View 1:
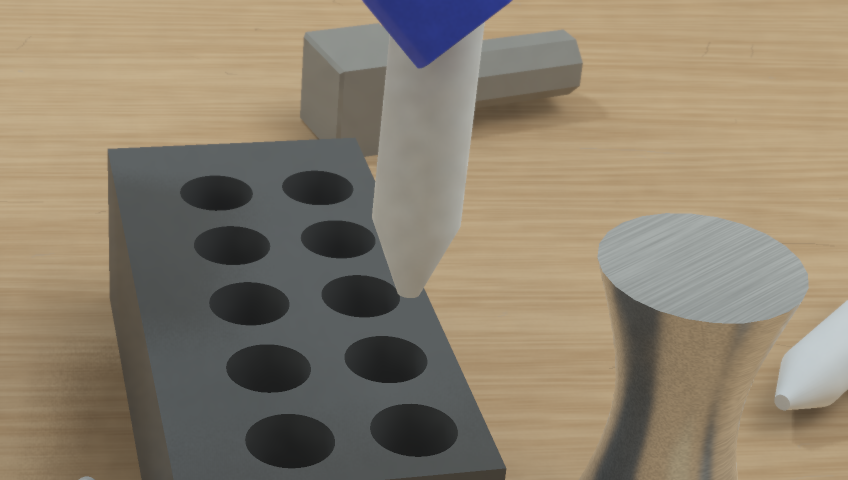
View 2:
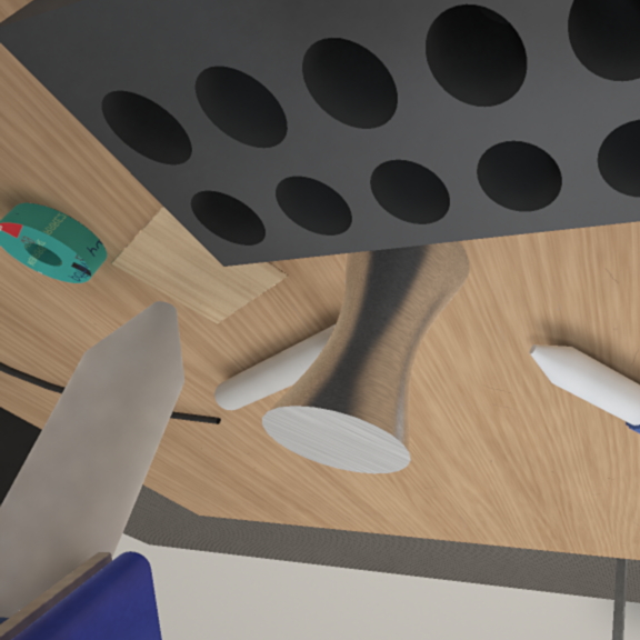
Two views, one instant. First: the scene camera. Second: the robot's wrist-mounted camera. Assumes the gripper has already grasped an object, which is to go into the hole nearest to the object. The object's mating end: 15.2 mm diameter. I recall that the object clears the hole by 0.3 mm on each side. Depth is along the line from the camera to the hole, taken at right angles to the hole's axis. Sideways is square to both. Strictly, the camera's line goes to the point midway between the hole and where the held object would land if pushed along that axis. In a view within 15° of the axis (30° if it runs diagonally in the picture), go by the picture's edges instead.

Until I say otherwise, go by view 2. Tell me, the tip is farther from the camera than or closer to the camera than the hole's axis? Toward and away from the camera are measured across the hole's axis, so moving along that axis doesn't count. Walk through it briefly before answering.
View 2: tip at (165, 307), hole at (228, 219)
View 1: tip at (408, 293), hole at (414, 429)
Let g be the gap along the axis, d the offset away from view 2's camera, and s the offset to the right in view 2
s ≈ -0.6 mm
In view 2 it looks 20.2 mm out along the axis: 0.82 g + 0.58 d = 20.2
In view 1 it looks 23.3 mm out along the axis: 0.8 g - 0.4 d + 0.44 s = 23.3
Solving: g = 27.5 mm, d = -4.0 mm
Answer: closer

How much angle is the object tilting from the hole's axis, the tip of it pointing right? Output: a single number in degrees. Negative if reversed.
-7

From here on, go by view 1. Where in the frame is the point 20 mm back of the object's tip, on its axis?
(420, 185)

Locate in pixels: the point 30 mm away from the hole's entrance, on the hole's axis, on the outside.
(427, 288)

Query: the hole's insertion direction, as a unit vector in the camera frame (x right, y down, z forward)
[-0.08, 0.86, 0.50]

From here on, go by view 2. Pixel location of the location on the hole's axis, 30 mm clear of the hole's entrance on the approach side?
(156, 327)

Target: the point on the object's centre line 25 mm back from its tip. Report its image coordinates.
(107, 429)

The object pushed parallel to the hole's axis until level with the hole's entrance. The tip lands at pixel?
(231, 209)

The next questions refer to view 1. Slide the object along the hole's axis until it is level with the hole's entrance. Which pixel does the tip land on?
(397, 421)
